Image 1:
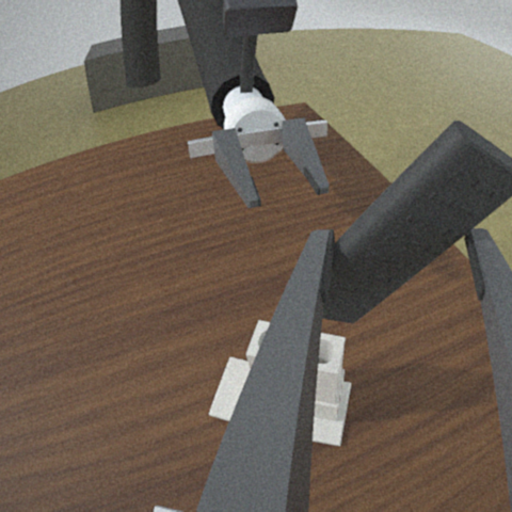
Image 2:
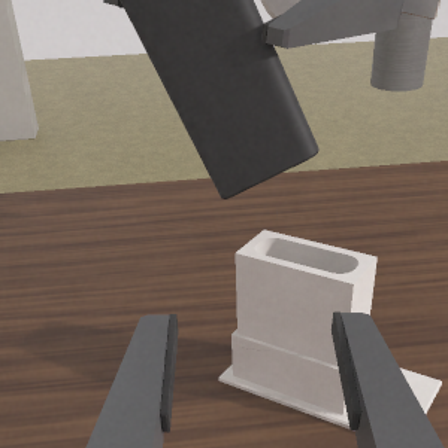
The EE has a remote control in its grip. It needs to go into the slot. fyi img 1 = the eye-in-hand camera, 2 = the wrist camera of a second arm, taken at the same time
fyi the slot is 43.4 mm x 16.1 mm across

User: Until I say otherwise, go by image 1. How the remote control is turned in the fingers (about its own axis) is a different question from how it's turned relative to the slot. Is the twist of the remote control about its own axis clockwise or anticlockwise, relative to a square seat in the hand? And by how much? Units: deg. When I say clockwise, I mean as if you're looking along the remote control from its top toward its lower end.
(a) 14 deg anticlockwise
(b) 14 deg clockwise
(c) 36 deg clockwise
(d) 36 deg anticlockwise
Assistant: a
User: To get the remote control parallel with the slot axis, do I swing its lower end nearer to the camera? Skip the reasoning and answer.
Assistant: Yes
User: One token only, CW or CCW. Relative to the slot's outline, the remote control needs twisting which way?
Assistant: CW
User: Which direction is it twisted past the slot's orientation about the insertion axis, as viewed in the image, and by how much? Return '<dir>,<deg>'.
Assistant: counterclockwise,22
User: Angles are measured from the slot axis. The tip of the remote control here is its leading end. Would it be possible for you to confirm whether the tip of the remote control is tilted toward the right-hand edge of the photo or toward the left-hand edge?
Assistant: It is tilted toward the left-hand edge.
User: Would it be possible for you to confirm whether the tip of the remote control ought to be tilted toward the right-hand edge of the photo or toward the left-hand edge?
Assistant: It ought to be tilted toward the right-hand edge.
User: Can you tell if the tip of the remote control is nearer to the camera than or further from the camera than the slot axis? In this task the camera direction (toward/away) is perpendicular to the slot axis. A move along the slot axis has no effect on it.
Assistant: Further
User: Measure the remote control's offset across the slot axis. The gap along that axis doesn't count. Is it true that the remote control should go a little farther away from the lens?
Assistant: No
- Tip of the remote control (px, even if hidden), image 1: (323, 308)
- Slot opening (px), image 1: (296, 346)
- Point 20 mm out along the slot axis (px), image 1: (294, 325)
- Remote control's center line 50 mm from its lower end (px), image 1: (384, 252)
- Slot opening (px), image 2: (305, 254)
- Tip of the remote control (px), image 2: (270, 176)
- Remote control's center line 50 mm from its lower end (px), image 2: (207, 44)
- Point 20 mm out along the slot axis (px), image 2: (307, 208)
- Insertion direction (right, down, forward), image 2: [0.02, 0.79, 0.61]
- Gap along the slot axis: 32.0 mm
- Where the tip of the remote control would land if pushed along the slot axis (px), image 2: (269, 252)
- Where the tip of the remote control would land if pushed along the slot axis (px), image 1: (321, 343)
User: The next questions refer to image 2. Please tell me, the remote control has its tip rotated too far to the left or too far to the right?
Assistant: Too far to the right.
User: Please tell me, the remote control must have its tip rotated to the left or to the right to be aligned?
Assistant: To the left.
